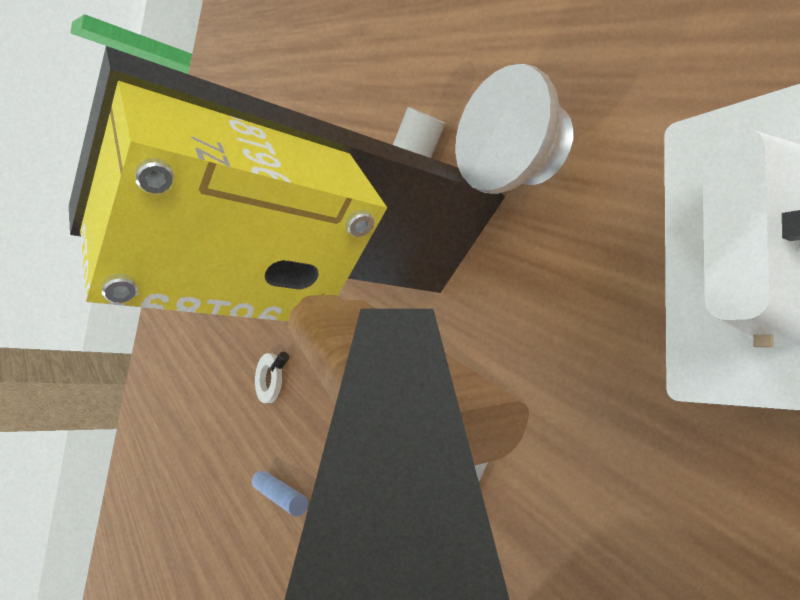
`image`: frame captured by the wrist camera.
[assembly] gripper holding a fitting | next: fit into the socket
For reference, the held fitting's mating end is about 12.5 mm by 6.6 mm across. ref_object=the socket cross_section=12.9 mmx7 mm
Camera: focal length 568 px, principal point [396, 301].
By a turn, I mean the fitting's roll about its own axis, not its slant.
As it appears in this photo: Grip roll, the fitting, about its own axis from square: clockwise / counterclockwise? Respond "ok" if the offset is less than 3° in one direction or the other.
clockwise

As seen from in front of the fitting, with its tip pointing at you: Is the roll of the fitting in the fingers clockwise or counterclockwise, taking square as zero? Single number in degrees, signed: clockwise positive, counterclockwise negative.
-23
